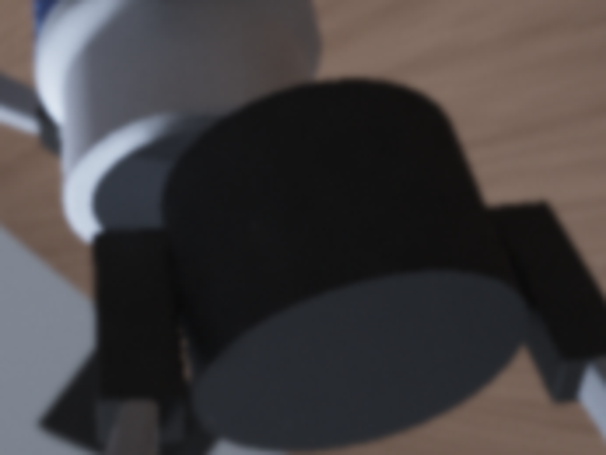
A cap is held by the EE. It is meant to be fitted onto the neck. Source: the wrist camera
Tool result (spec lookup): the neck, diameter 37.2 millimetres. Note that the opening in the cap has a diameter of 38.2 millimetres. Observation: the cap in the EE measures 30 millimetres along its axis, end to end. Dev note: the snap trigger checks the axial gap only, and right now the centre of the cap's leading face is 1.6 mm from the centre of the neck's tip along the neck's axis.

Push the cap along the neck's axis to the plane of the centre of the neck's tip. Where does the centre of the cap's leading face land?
(309, 175)
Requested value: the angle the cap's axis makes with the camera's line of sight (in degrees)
53
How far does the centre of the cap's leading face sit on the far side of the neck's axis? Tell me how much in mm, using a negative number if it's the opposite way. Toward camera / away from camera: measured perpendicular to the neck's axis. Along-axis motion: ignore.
0
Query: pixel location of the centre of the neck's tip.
(200, 197)
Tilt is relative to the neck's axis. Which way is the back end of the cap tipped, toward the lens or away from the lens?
Toward the lens
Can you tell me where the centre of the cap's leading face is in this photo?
(311, 185)
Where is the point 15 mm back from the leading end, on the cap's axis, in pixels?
(337, 274)
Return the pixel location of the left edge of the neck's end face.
(74, 220)
